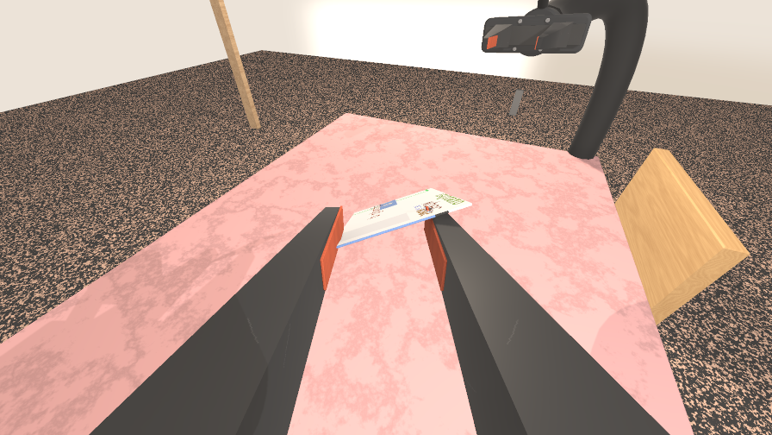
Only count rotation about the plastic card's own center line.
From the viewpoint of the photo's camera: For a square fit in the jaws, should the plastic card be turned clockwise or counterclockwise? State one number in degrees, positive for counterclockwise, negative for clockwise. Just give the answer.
-19
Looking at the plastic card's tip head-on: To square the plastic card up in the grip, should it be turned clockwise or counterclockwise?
Counterclockwise
